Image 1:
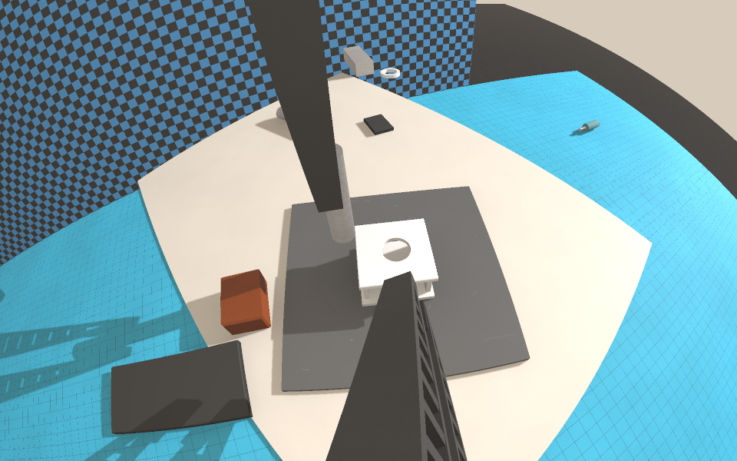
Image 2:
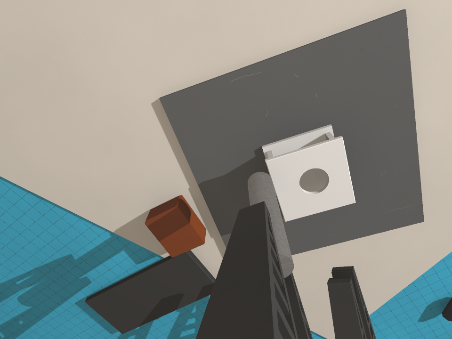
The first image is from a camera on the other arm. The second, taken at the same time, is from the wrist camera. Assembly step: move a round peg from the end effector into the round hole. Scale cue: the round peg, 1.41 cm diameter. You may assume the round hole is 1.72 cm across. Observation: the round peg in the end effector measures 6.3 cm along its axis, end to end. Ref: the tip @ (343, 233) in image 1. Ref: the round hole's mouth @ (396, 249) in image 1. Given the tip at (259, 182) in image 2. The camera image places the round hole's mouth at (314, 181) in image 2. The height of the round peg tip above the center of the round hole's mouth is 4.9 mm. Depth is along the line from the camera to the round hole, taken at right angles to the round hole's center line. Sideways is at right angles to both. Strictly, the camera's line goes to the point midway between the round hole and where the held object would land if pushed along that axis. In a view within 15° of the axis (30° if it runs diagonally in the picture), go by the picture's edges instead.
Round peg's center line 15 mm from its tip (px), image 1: (340, 217)
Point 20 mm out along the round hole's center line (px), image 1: (396, 227)
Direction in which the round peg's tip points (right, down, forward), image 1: [0.06, 0.59, 0.81]
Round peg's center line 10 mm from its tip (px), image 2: (261, 192)
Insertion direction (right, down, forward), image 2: [0.01, -0.44, 0.90]
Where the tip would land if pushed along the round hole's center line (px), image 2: (259, 178)
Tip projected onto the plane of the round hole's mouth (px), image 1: (344, 238)
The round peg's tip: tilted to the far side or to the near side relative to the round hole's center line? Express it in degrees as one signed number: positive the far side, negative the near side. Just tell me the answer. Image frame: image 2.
-3
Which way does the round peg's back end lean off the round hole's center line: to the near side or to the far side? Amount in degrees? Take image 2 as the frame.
Far side, 3°
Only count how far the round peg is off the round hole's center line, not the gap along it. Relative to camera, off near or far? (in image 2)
Near
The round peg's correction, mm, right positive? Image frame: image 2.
29 mm
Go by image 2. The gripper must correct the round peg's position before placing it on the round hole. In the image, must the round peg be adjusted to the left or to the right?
To the right
